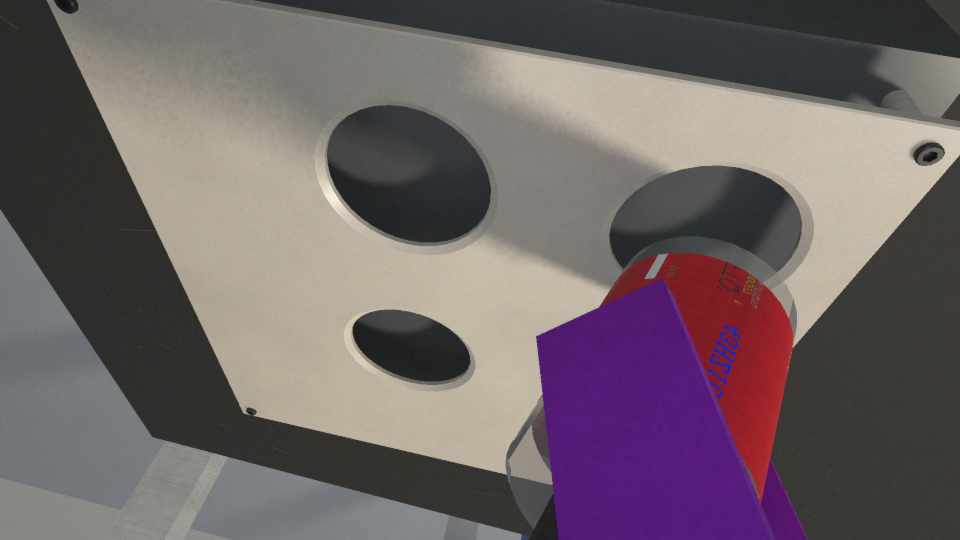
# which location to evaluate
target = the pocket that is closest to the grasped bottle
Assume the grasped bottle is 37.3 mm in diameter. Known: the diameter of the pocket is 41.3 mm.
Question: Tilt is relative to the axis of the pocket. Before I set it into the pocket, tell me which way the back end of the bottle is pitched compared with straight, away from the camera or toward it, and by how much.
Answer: Toward the camera by 14°

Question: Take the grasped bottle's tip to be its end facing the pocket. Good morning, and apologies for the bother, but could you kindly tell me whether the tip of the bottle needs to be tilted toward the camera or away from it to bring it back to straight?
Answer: Toward

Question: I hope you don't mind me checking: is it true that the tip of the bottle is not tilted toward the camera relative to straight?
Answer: Yes

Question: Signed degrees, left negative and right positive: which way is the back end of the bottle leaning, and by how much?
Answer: -16°

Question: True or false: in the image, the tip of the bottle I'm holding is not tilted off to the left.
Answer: True

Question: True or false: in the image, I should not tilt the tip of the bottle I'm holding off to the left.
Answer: False

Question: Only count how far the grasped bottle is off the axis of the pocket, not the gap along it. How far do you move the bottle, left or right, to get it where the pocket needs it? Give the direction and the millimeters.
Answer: 1.1 mm right

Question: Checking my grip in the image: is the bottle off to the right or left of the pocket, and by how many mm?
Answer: Left, 1.1 mm

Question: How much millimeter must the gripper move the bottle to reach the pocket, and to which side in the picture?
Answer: 1.1 mm to the right

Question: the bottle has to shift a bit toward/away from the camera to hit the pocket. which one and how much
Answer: toward, 6.7 mm

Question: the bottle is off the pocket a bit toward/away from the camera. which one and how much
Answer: away, 6.7 mm
